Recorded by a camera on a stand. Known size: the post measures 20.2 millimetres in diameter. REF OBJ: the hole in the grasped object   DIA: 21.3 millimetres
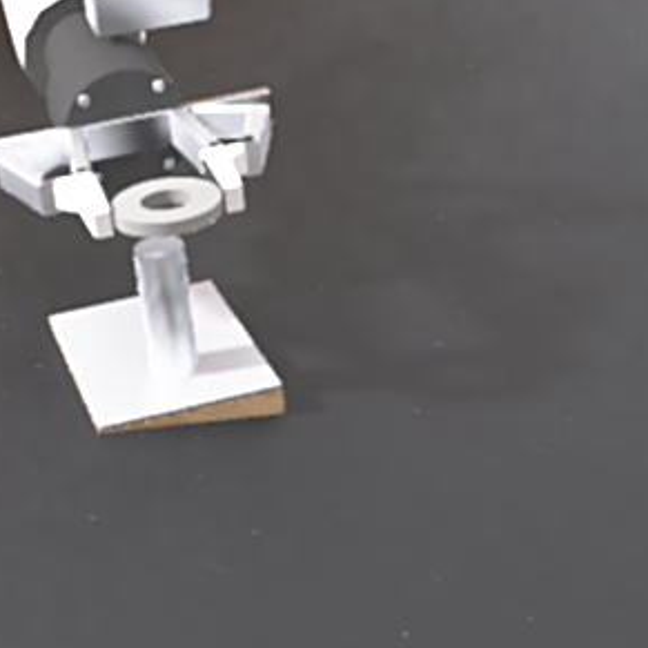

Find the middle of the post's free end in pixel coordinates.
[158, 246]

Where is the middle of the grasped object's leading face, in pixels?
[167, 214]

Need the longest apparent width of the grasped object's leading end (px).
111

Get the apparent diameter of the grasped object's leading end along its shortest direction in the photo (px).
44

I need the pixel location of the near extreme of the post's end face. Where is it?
[159, 256]

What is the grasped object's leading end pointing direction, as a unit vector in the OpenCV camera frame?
[0.14, 0.86, 0.49]

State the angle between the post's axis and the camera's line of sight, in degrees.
66

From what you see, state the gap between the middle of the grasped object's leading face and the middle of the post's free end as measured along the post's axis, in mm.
13.3

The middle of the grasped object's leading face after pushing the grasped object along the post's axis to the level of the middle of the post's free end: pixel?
[171, 244]

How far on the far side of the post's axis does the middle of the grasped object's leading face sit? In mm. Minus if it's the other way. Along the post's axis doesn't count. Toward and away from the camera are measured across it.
0.0
